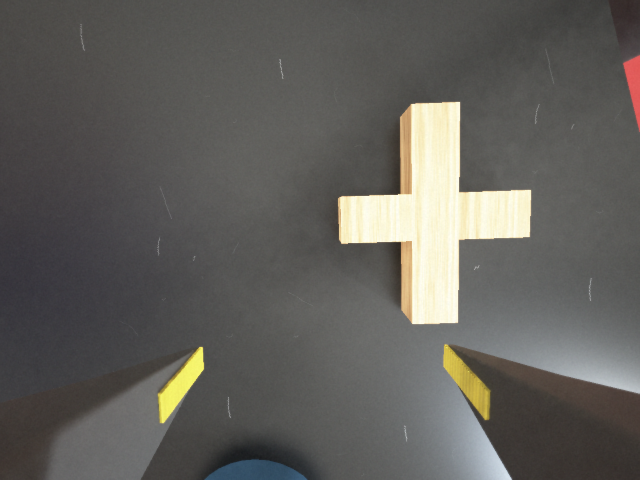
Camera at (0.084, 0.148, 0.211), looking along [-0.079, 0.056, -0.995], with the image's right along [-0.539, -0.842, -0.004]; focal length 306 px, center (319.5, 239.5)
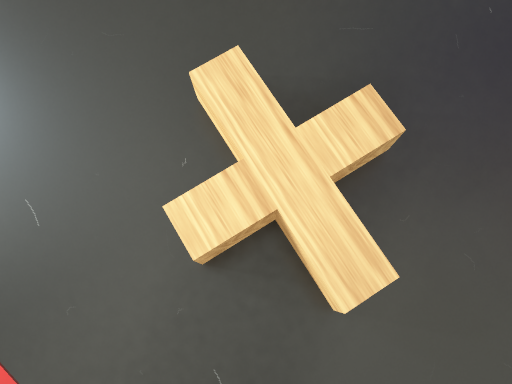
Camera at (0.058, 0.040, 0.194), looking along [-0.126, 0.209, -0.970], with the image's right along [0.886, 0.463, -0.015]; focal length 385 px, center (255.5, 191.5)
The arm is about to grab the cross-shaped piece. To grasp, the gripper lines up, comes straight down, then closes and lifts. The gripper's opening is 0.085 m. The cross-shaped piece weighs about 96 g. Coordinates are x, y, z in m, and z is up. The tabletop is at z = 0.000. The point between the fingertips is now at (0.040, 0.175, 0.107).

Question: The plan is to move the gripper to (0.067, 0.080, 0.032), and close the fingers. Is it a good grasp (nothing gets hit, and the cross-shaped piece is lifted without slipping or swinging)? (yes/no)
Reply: no
